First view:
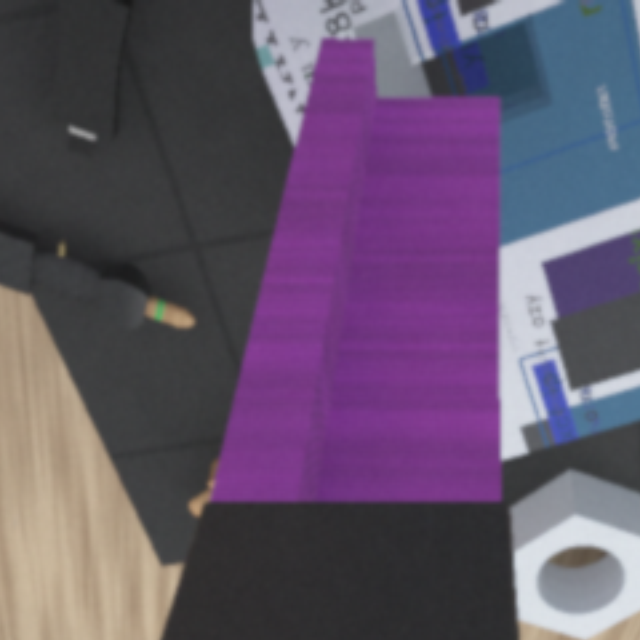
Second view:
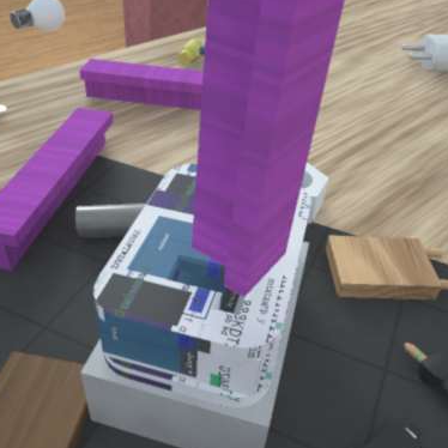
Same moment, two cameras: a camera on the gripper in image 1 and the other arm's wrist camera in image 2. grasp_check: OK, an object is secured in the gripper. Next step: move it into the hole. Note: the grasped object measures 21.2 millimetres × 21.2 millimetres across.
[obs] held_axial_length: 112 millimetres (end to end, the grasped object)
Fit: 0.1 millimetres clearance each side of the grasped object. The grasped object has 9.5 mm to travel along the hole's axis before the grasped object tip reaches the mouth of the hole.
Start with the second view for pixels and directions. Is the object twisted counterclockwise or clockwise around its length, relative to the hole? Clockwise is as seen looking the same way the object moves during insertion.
Clockwise

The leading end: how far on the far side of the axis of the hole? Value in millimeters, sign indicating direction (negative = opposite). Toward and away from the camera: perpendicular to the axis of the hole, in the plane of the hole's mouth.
-1

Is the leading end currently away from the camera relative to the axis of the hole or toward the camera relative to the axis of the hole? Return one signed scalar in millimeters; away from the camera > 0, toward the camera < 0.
-1

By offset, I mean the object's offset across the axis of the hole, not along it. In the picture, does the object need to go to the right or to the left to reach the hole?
It needs to go to the left.

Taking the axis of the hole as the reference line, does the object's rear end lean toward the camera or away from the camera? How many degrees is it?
Away, 1°

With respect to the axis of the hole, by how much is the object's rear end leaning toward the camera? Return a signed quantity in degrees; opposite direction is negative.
-1

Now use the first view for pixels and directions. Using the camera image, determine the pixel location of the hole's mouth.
[455, 92]

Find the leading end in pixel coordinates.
[413, 135]

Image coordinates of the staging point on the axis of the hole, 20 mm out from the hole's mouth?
[454, 157]

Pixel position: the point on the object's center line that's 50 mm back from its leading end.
[391, 359]

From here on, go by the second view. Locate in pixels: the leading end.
[232, 256]

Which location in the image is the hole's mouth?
[212, 276]

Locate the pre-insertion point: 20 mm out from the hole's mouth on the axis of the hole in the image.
[215, 221]

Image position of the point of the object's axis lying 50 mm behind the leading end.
[257, 76]

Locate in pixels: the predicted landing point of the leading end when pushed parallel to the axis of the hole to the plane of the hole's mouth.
[230, 281]

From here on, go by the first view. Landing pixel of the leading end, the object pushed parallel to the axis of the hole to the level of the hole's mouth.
[415, 105]

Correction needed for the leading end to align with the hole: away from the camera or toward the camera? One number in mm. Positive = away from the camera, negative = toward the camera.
-2

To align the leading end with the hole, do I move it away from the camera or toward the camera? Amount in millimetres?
Toward, 2 mm
